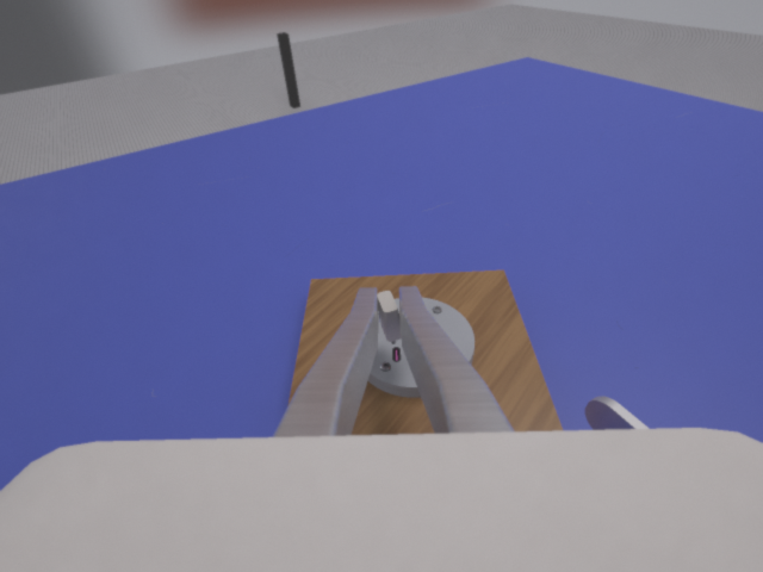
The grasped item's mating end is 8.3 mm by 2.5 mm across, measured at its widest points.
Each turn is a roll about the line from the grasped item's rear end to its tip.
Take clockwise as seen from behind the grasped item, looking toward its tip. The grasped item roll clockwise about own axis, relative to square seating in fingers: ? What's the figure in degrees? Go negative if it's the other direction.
-16

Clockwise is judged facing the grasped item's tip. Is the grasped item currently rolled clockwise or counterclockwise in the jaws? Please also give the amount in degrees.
16° clockwise
